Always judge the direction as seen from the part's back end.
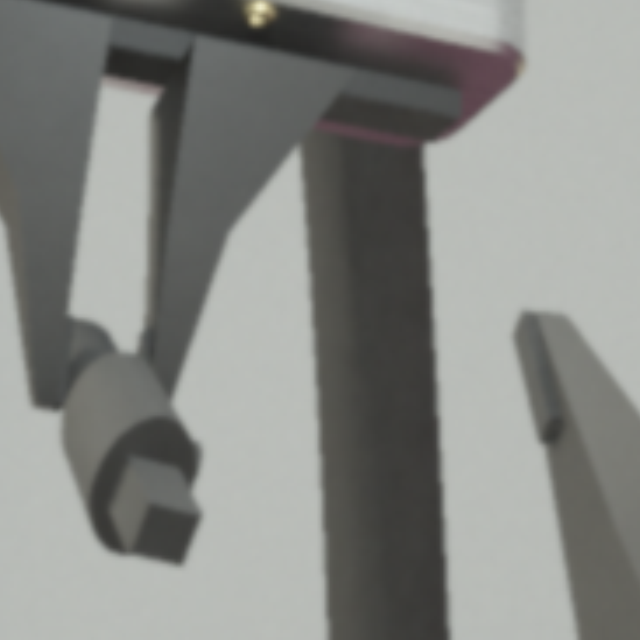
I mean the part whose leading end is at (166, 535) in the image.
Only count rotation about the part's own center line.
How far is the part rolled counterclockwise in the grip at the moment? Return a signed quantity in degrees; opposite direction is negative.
8
